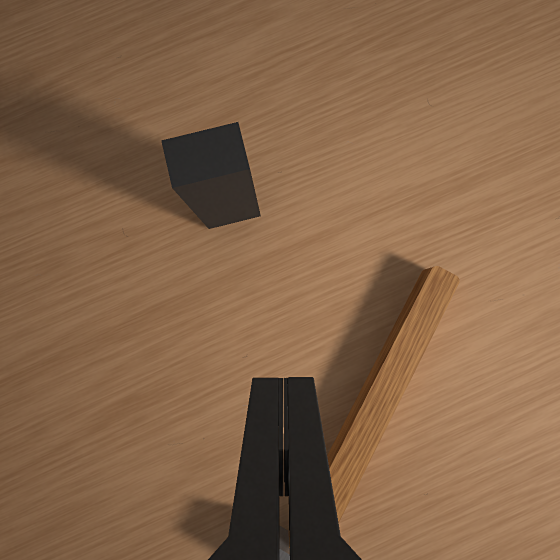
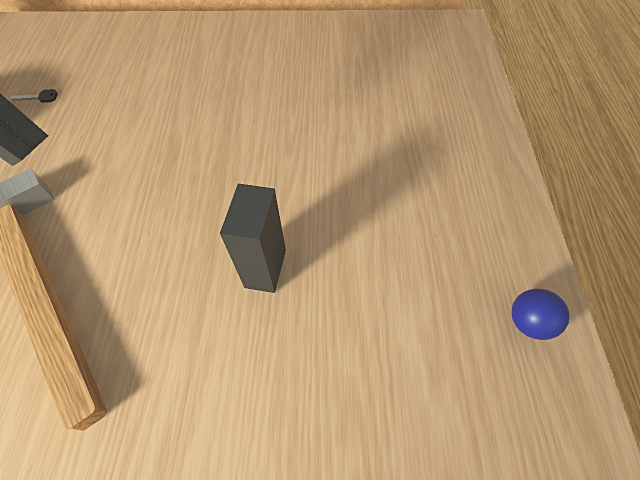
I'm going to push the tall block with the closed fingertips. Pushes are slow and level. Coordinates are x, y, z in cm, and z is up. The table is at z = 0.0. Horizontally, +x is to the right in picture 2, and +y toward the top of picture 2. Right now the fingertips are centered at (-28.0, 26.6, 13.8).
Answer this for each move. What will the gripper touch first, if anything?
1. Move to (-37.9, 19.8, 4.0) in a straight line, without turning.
Nothing
